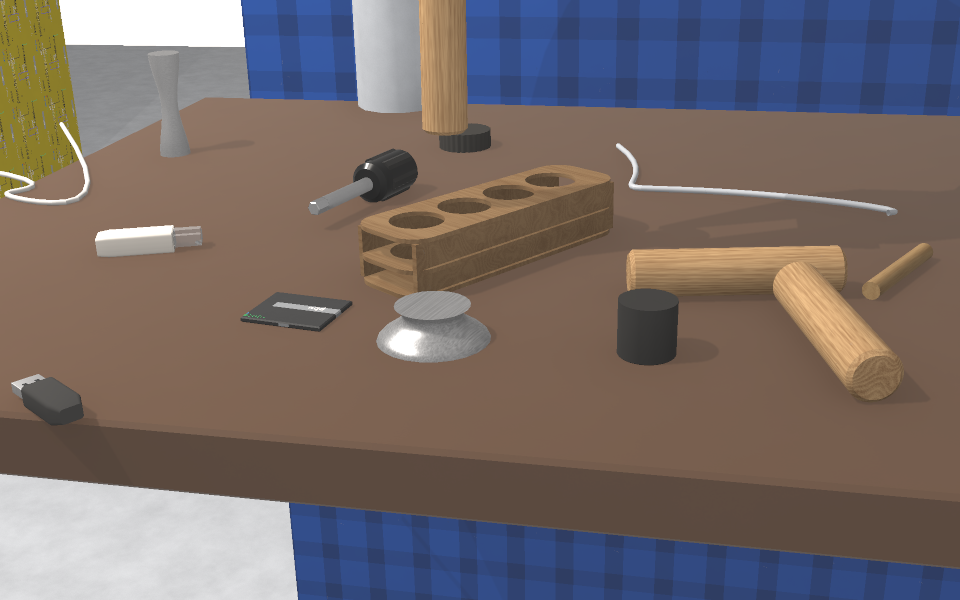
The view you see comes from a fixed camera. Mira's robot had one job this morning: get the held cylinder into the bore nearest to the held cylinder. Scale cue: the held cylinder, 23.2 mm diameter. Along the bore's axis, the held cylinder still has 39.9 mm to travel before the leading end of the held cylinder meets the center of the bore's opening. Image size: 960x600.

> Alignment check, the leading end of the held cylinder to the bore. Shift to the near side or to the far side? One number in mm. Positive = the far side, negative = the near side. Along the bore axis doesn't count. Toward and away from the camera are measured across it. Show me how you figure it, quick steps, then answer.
Tip at (445, 131), bore at (464, 205)
Gap along the axis ≈ 39.9 mm
Pushed straight in, it lands at (447, 206)
Its miss has a component of 0.5 px to the near side
Scale that way ≈ 0.56 px/mm
Offset = 0.5 / 0.56 = 0.9 mm
Answer: 0.9
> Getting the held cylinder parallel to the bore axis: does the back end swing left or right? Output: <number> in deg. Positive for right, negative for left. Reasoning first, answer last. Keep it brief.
Tip at (445, 131)
50 mm back along its center line: (443, 31)
If it were straight, that would be at (442, 32)
The difference has a component of 1.0 px right
At about 2.02 px/mm, that's 1.0 / 2.02 = 0.5 mm
Its back end leans asin(0.5 / 50) = 1° that way, so its tip points left
Answer: -1
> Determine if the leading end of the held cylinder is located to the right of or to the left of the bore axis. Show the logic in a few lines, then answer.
Tip at (445, 131), bore at (464, 205)
Gap along the axis ≈ 39.9 mm
Pushed straight in, it lands at (447, 206)
Its miss has a component of 16.8 px left
Scale that way ≈ 1.91 px/mm
Offset = 16.8 / 1.91 = 8.8 mm
Answer: left
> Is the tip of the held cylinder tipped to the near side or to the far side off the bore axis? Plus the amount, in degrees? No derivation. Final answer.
near side, 2°
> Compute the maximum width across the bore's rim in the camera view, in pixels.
54 px
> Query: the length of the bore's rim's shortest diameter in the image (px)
16 px
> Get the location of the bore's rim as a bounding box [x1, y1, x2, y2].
[437, 197, 491, 213]
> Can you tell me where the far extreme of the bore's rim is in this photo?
(464, 197)
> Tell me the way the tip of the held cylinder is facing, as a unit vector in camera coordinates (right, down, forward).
[0.01, 0.94, 0.34]
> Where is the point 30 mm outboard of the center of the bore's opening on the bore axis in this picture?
(463, 149)
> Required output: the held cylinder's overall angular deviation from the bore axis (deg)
2°
